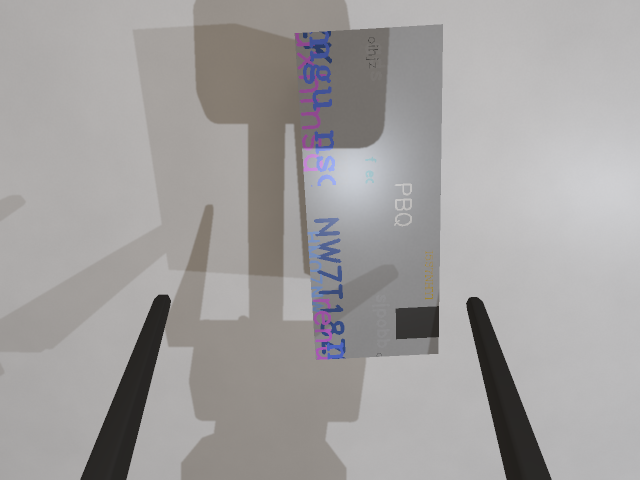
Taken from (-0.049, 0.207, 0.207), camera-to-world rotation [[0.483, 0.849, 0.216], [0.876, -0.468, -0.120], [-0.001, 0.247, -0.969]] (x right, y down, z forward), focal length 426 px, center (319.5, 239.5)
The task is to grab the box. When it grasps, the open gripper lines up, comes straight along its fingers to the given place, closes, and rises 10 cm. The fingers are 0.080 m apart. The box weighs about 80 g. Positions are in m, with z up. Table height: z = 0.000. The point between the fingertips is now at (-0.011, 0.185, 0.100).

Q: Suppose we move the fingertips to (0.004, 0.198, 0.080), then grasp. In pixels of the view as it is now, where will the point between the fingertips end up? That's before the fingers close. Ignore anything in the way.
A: (375, 296)

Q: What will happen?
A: It slips out of the fingers as they lift.

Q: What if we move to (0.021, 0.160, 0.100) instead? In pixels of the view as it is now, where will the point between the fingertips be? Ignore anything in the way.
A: (297, 429)

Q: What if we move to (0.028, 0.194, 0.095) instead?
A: (407, 387)

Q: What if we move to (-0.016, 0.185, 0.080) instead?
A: (312, 263)

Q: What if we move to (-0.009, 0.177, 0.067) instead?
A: (301, 278)

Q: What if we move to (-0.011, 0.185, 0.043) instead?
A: (319, 245)

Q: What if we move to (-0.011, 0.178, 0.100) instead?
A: (295, 311)

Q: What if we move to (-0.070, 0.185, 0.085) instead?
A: (215, 103)
